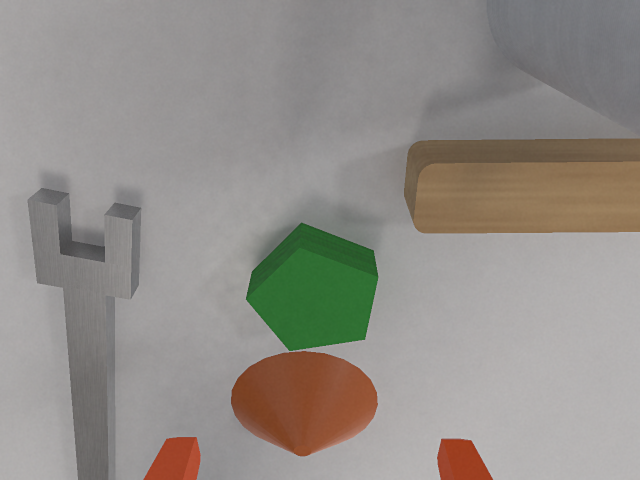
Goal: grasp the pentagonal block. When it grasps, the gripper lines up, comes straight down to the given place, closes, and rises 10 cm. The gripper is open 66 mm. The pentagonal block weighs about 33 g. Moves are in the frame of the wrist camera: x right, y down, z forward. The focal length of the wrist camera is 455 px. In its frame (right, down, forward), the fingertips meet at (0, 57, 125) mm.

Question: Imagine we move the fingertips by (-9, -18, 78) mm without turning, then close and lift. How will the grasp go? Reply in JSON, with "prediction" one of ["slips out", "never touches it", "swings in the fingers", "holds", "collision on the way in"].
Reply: {"prediction": "holds"}

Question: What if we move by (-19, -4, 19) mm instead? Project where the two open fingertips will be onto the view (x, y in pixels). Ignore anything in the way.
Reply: (155, 405) and (363, 406)

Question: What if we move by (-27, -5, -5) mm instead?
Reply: (89, 435) and (340, 436)

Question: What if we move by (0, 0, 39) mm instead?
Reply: (227, 397) and (411, 398)

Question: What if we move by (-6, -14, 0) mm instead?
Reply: (177, 396) and (417, 397)

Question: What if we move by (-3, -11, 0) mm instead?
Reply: (187, 407) and (428, 408)

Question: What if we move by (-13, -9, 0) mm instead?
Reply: (152, 413) and (392, 415)

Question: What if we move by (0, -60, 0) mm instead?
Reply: (198, 228) and (439, 230)
